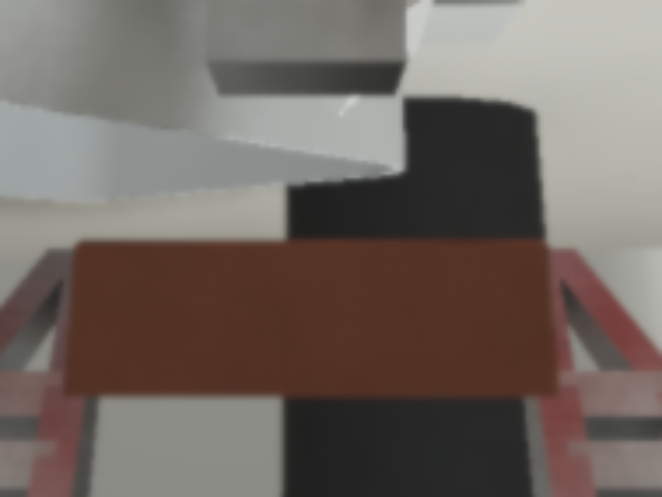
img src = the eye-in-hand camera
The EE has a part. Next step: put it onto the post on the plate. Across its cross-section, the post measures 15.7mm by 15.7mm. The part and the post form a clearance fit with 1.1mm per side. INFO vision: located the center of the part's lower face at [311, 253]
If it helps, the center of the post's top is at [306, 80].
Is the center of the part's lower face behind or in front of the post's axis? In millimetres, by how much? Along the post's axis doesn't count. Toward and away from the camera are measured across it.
0 mm
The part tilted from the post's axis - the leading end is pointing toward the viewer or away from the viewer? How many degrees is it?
0 deg
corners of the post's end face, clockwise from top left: [205, 61], [407, 61], [395, 96], [219, 96]
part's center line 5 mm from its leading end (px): [311, 323]
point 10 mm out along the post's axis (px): [306, 208]
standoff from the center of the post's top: 13 mm
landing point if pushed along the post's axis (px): [311, 80]
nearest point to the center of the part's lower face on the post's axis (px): [306, 252]
